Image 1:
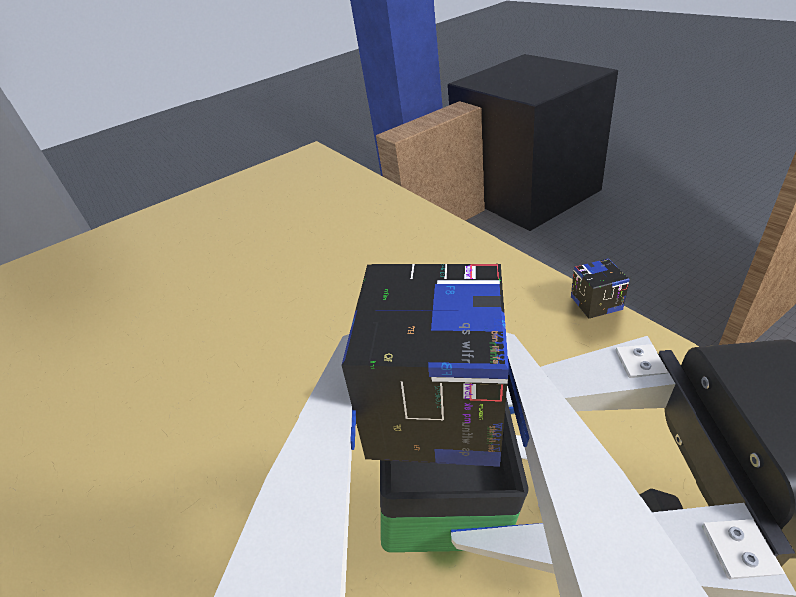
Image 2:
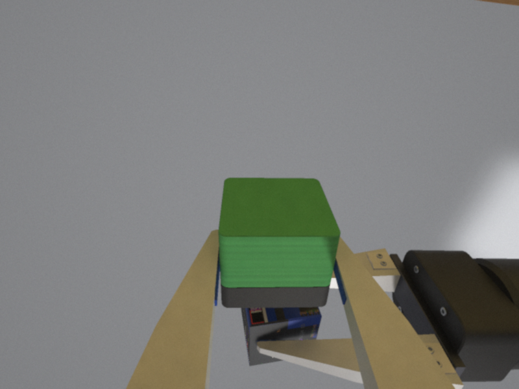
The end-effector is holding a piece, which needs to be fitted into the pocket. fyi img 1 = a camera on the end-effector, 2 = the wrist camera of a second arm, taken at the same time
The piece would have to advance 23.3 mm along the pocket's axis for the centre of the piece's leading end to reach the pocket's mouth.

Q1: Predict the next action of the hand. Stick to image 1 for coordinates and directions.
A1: Swing the piece's back end 6 deg to the right, pivoting on its leading end. Roll it 8 deg anticlockwise, as seen from its back end. Move the piece 6 mm to the right and 7 mm further from the camera. Then guide it straight in.

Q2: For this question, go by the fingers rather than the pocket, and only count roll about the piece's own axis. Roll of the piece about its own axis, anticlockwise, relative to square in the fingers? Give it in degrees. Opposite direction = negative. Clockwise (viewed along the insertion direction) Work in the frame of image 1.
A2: -8
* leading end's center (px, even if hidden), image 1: [435, 408]
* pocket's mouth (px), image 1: [448, 433]
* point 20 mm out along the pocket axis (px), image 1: [452, 399]
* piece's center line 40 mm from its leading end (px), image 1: [429, 322]
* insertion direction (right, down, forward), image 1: [-0.02, 0.76, 0.65]
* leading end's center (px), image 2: [278, 289]
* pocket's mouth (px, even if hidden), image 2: [271, 269]
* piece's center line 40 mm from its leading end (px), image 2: [274, 326]
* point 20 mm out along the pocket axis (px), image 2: [269, 295]
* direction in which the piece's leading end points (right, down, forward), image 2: [0.02, -0.80, -0.60]
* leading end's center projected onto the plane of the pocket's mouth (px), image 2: [280, 260]
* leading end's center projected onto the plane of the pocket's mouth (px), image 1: [431, 447]
